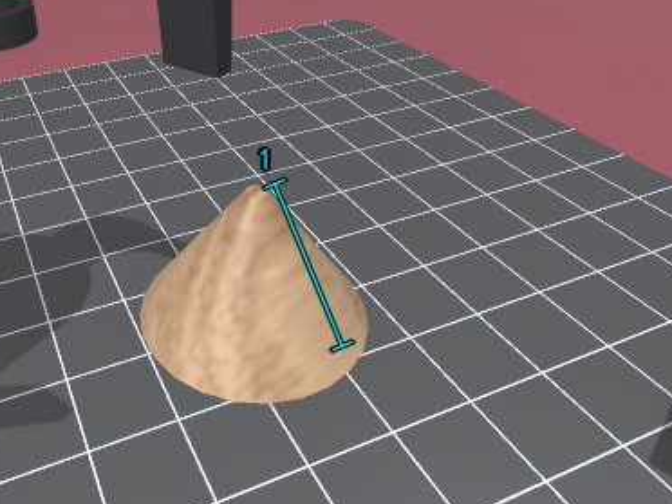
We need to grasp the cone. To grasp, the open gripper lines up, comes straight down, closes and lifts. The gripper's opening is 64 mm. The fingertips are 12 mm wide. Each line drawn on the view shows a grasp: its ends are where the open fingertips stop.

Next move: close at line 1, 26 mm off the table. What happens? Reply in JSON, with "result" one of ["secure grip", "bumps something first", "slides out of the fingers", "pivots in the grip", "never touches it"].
{"result": "slides out of the fingers"}
